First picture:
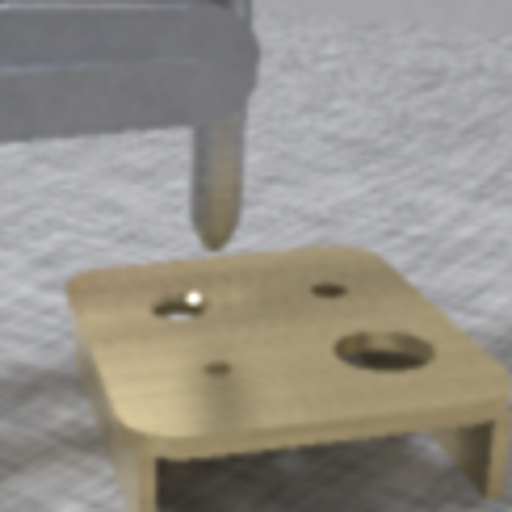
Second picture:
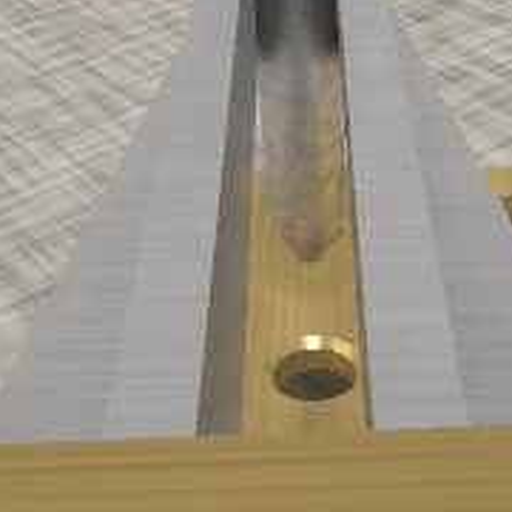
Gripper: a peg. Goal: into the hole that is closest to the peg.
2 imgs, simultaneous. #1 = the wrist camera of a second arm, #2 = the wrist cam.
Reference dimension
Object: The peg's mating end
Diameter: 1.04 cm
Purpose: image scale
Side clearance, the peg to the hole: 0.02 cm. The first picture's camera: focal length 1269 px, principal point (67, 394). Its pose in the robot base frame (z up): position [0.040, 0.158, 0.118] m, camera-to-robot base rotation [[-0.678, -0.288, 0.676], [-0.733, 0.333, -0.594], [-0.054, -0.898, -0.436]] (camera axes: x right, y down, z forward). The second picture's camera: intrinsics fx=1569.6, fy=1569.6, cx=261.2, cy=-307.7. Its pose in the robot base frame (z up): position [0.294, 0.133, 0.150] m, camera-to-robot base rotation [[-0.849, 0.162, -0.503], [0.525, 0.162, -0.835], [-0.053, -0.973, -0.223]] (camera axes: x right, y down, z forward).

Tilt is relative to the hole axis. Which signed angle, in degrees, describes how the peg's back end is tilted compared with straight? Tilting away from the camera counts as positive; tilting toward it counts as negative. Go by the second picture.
+2°
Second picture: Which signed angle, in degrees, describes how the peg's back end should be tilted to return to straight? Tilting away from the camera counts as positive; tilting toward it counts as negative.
-2°
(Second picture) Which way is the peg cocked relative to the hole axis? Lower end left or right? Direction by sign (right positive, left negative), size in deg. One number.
0
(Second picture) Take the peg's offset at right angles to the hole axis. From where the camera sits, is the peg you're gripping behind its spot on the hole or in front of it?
Behind
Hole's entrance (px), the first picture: (180, 306)
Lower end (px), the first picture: (214, 248)
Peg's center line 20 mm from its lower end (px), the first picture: (217, 148)
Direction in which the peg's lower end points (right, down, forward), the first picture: [0.01, 0.90, 0.43]
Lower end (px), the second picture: (309, 255)
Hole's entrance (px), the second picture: (314, 367)
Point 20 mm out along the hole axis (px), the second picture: (306, 226)
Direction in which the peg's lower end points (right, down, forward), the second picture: [0.06, 0.98, 0.18]
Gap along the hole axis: 11.5 mm
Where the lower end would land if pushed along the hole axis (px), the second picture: (313, 332)
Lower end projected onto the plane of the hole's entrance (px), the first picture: (214, 302)
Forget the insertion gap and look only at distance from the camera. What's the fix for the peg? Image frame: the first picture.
Move it toward the camera.
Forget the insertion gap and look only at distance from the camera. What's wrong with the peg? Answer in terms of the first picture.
Too far from the camera.
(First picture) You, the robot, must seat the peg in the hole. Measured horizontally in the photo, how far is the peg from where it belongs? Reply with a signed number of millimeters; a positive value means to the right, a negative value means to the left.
+6.9 mm
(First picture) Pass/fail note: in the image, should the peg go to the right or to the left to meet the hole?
To the left
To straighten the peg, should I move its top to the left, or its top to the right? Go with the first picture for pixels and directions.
Top to the left
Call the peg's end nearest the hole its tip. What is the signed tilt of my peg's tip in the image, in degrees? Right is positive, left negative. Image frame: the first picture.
-2°
